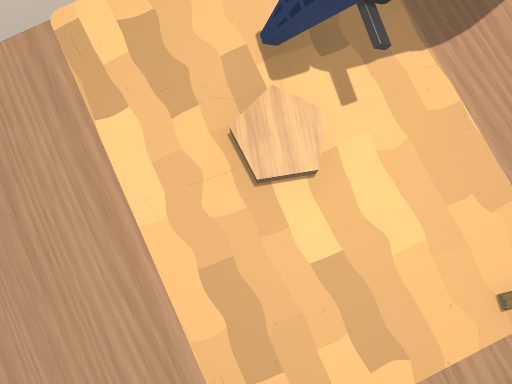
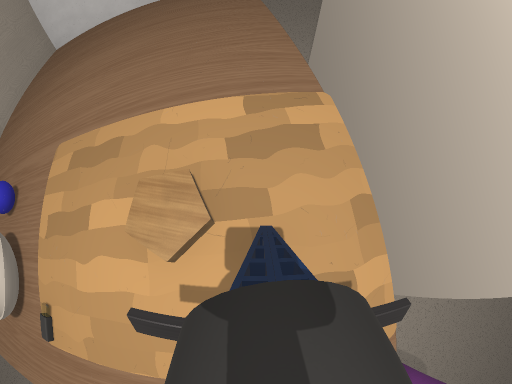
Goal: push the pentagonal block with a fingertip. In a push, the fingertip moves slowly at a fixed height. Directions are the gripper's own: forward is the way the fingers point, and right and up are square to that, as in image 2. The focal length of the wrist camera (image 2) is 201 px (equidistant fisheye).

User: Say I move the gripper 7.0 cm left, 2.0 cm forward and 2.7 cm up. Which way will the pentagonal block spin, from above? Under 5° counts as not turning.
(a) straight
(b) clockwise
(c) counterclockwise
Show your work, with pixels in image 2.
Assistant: The push goes from [265, 234] to [183, 194].
In image 2, it goes mostly left.
The center of mass is at [167, 213].
The push's line passes above the center of mass.
Pushing left, above the center of mass, turns it counterclockwise.
Answer: c

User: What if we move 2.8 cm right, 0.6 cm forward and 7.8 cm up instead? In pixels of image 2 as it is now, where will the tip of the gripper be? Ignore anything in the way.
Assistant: [305, 133]
